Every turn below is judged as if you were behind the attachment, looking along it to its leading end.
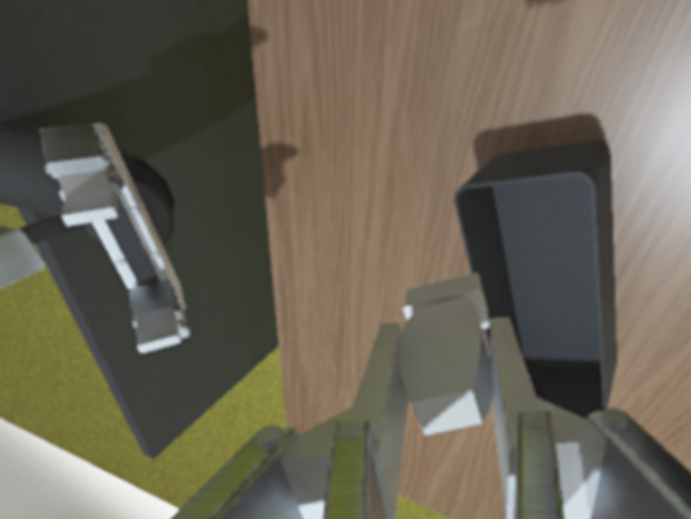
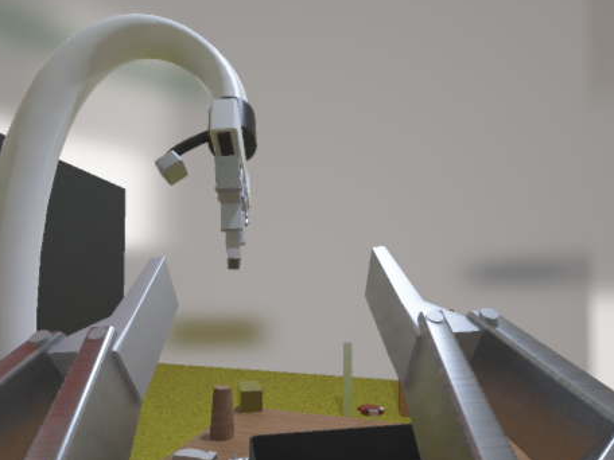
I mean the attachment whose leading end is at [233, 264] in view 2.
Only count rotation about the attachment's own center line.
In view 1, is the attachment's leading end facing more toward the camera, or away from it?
Away
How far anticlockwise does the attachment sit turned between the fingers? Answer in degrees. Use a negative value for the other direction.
11.8
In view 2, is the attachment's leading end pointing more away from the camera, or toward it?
Toward
